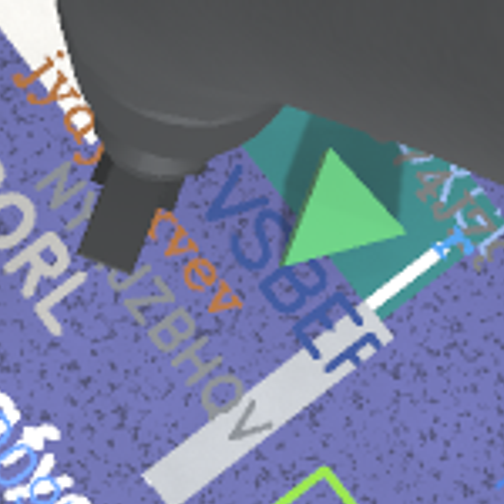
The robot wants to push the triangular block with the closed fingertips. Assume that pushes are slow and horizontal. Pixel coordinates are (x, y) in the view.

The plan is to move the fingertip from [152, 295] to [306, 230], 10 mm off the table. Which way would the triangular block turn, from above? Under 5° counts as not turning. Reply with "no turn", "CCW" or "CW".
CCW
